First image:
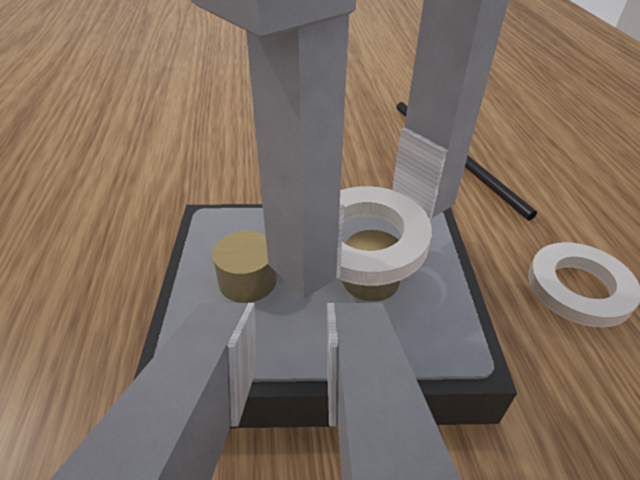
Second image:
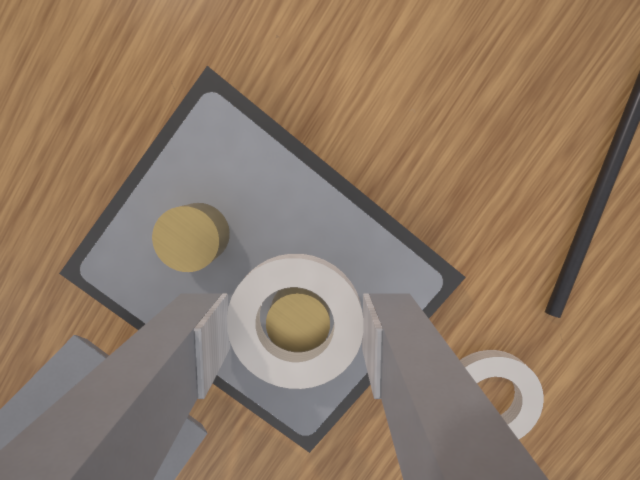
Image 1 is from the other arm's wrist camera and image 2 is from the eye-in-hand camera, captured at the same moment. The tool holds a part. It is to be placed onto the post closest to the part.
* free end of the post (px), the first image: (374,250)
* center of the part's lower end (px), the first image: (367,239)
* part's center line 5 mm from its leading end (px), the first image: (368,229)
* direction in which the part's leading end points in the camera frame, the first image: [0.02, 0.71, 0.71]
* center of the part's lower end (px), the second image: (297,317)
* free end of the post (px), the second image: (297,324)
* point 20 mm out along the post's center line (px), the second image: (294,349)
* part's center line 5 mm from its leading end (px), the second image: (295,322)
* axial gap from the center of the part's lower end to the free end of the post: 2.8 mm
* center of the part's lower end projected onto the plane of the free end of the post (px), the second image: (297,314)
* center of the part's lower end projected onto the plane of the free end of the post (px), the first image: (367,244)

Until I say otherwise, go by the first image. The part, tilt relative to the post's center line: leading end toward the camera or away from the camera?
away

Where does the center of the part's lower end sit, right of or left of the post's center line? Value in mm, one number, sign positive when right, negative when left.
-3.0

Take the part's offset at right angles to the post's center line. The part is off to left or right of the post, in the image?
Left

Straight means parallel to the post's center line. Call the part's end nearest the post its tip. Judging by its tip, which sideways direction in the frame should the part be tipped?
Left

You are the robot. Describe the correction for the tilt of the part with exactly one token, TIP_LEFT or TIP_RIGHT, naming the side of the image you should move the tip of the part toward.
TIP_LEFT

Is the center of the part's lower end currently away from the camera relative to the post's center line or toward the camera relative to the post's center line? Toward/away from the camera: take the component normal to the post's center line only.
away

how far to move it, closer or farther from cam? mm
closer, 2.4 mm

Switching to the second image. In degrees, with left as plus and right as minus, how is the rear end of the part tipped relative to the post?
+3°
